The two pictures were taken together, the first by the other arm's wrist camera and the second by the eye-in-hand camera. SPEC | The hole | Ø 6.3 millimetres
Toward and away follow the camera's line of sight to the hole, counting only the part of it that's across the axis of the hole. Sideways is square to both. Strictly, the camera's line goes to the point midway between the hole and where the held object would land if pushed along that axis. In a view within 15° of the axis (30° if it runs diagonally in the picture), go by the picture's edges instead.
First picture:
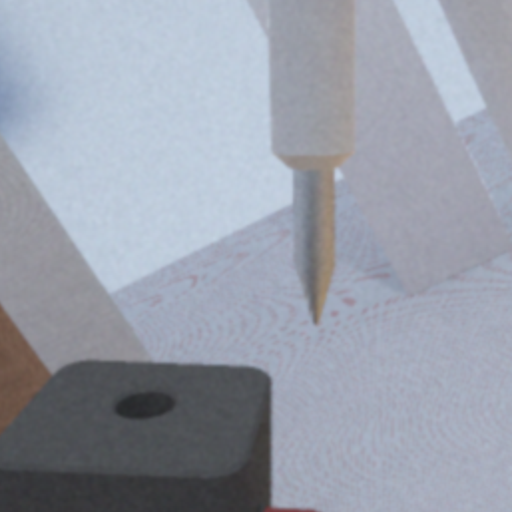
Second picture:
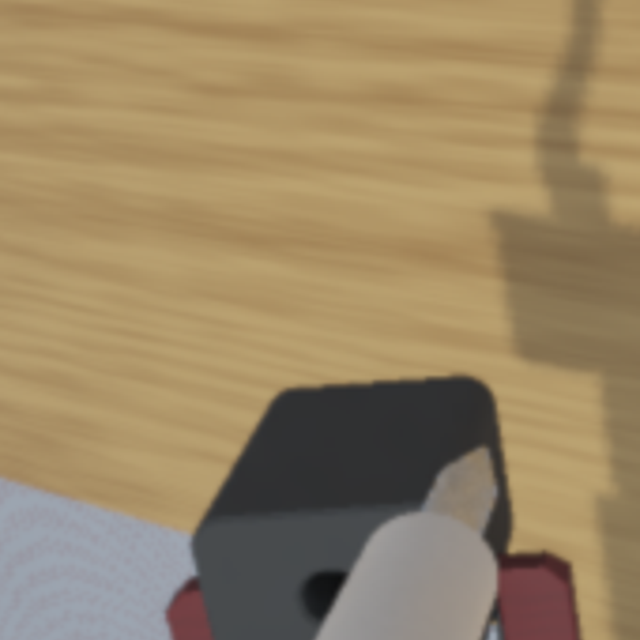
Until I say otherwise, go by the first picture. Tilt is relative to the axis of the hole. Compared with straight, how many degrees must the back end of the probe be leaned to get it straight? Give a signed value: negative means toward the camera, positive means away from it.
-5°
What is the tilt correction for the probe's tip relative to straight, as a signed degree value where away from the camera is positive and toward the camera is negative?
+5°
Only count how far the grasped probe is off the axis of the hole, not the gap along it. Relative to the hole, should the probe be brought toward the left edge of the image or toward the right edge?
It should be brought toward the left edge.
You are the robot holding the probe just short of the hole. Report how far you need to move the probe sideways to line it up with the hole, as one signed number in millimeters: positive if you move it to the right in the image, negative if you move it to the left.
-19.9 mm
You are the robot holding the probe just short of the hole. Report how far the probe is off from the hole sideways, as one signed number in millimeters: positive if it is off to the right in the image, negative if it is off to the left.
+19.9 mm
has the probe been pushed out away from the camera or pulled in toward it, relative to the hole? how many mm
pushed out away from the camera, 13.0 mm
